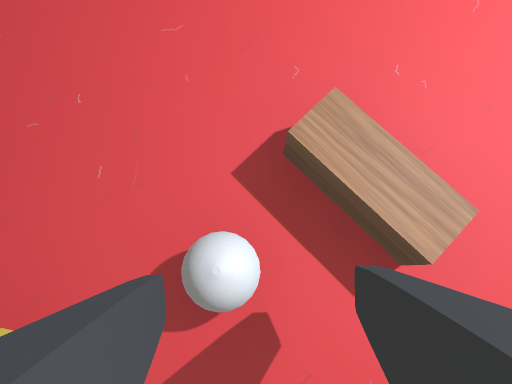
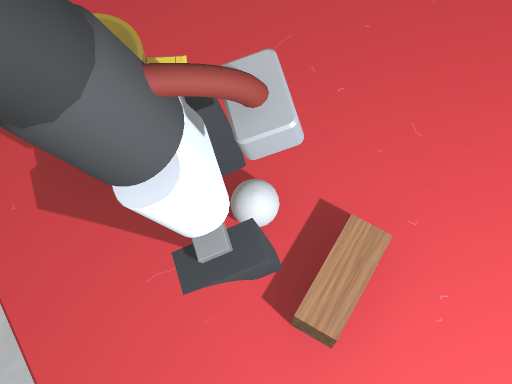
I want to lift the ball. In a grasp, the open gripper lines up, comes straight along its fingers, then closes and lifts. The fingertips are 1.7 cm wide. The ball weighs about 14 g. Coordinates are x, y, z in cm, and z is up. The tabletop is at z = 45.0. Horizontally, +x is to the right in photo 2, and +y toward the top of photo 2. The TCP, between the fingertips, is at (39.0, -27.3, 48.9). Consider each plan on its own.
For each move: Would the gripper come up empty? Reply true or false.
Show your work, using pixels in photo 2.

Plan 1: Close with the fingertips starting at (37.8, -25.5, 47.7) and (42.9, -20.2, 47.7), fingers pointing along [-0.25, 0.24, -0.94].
Open fingertips: (234, 198) and (303, 133)
Their height above the table: 2.7 cm
Way in: a finger hits the ball at (243, 204).
Answer: true

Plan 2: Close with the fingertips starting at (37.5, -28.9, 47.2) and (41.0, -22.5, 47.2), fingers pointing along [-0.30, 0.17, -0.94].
Open fingertips: (229, 246) and (278, 164)
Their height above the table: 2.2 cm
Way in: clear.
The fingers overlap it by 1.3 cm from their tips.
Width at the pads: 3.3 cm
Once gripped, the pads press on it about 10° from head-on.
Weight: about 14 g
Center of mass: (254, 203)
The pads can hold that.
Answer: false

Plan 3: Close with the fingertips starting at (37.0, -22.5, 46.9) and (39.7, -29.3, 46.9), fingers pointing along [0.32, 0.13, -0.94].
Open fingertips: (224, 165) and (261, 253)
Their height above the table: 1.9 cm
Way in: clear.
The fingers overlap it by 1.3 cm from their tips.
Width at the pads: 3.3 cm
Once gripped, the pads press on it about 20° from head-on.
Weight: about 14 g
Center of mass: (254, 203)
The pads can hold that.
Answer: false
